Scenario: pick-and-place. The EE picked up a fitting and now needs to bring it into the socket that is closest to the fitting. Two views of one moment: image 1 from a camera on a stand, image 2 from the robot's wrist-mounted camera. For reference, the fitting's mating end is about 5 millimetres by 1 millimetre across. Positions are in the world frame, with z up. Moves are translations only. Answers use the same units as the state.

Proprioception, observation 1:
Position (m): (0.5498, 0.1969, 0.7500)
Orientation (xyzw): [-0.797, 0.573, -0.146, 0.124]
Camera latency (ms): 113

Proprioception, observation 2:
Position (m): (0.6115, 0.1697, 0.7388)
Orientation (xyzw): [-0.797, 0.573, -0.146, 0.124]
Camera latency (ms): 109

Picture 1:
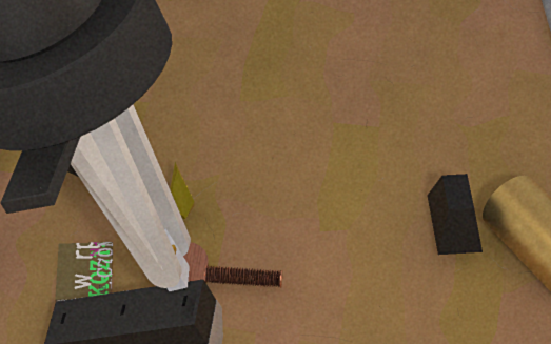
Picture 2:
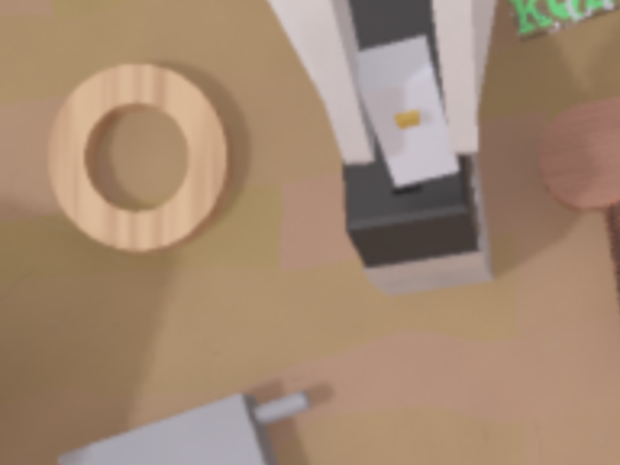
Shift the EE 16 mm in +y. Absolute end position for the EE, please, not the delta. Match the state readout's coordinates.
(0.6115, 0.1857, 0.7388)
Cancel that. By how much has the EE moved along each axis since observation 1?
(0.0617, -0.0272, -0.0112)
